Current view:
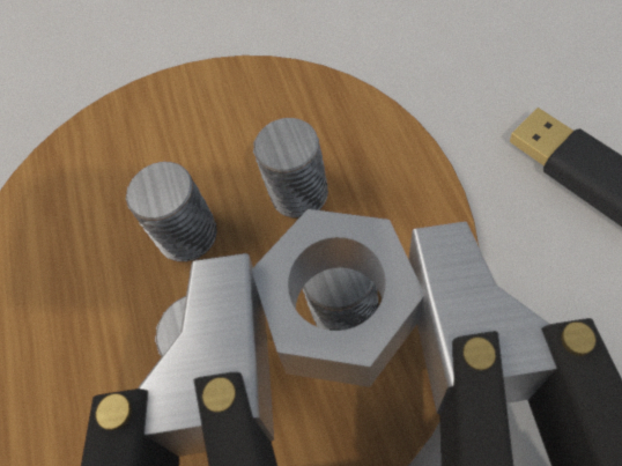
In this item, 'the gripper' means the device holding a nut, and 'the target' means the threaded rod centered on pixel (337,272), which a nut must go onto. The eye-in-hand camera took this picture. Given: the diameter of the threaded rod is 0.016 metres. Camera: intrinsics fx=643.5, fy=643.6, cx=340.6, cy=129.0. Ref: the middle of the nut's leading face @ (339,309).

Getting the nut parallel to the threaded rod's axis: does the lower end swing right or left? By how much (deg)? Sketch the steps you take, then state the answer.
Lower end at (339,309)
10 mm back along its center line: (337,289)
If it were straight, that would be at (334,290)
The difference has a component of 2.9 px right
At about 5.8 px/mm, that's 2.9 / 5.8 = 0.5 mm
Its rear end leans asin(0.5 / 10) = 3° that way, so its lower end points left
So: 3° right
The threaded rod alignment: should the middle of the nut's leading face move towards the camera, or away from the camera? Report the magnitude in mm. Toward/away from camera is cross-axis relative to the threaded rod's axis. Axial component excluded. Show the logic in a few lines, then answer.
Lower end at (339,309), threaded rod at (337,272)
Gap along the axis ≈ 9.2 mm
Pushed straight on, it lands at (343,324)
Its miss has a component of 51.9 px towards the camera
Scale that way ≈ 4.79 px/mm
Offset = 51.9 / 4.79 = 10.8 mm
So: 10.8 mm away
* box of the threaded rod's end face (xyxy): [302, 240, 372, 307]
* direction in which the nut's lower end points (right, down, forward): [0.03, 0.57, 0.82]
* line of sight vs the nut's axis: 19°
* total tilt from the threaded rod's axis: 3°
